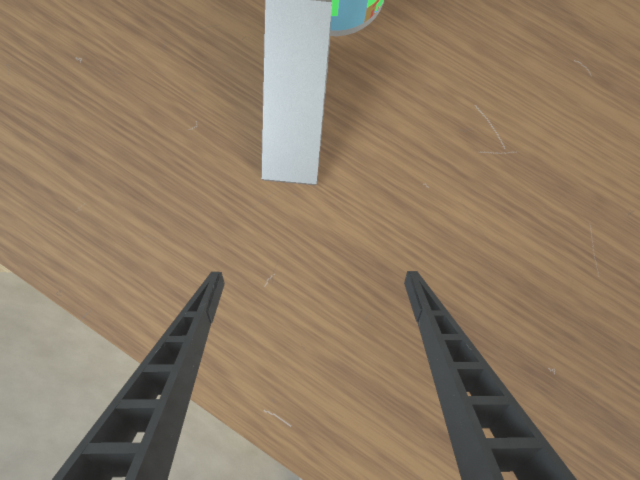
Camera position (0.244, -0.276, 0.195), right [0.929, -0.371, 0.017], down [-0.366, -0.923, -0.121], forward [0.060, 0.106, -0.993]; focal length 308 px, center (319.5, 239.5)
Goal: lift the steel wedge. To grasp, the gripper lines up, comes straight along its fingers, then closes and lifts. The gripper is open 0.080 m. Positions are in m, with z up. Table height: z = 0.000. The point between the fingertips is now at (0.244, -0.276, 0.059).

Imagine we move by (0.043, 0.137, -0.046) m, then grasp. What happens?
It's held firmly, and lifts cleanly.

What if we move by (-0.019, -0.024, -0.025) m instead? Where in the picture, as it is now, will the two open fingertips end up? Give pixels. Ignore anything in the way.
(218, 336) and (375, 335)

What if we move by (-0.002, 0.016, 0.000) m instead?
(207, 245) and (387, 245)

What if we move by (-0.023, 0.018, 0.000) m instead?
(159, 257) and (341, 257)
